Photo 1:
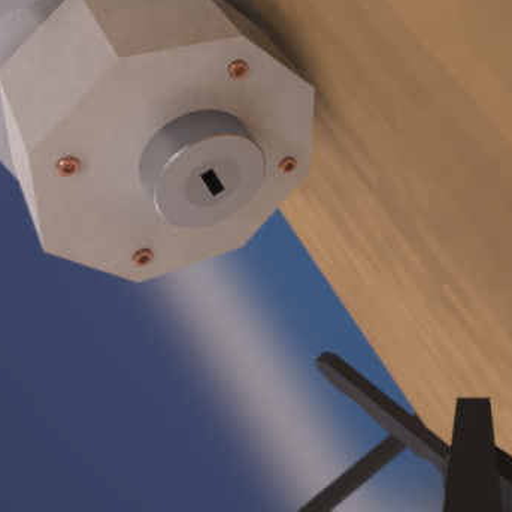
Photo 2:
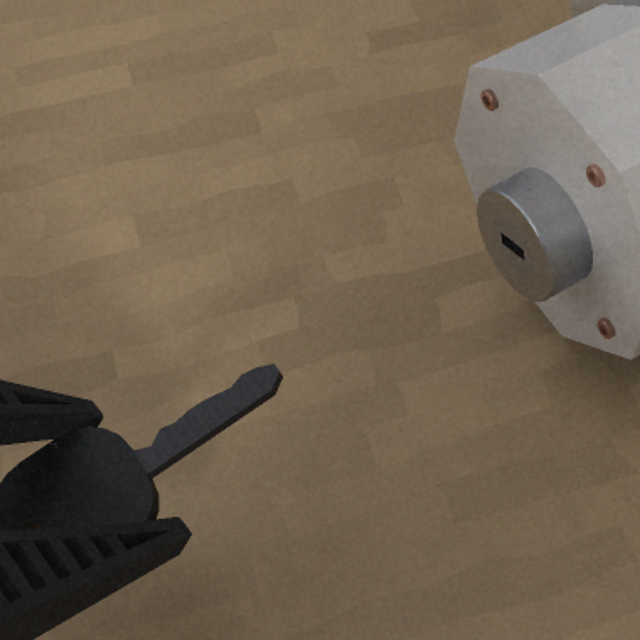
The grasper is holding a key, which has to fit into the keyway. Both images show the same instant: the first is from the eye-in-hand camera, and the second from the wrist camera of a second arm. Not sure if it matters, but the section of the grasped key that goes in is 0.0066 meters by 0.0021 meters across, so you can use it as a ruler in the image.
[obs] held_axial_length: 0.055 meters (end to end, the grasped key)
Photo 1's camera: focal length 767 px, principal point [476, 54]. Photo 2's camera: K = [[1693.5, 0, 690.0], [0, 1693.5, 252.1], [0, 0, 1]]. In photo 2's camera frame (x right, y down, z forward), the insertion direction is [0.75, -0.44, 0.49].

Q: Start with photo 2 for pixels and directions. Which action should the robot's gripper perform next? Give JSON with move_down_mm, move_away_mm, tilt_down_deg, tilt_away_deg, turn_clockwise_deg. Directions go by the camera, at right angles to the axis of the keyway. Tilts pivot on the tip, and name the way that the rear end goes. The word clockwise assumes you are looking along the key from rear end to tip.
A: {"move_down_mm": 0.5, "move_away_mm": 0.5, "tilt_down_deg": -6, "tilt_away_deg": -16, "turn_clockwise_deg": -12}
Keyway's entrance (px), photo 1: [212, 182]
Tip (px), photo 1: [320, 358]
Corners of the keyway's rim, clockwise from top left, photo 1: [199, 175], [212, 167], [225, 188], [213, 196]
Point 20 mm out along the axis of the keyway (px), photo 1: [249, 239]
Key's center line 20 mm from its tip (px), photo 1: [407, 430]
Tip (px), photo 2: [278, 370]
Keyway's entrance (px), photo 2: [513, 246]
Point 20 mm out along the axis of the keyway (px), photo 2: [428, 292]
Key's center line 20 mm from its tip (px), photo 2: [183, 434]
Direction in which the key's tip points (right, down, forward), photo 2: [0.80, -0.56, 0.22]
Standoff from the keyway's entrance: 5.26 cm
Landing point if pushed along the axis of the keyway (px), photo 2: [512, 243]
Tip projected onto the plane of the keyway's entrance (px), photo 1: [209, 184]
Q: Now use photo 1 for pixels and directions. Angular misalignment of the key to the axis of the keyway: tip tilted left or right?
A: Left
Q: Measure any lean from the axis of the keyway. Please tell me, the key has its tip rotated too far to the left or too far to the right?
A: Too far to the left.
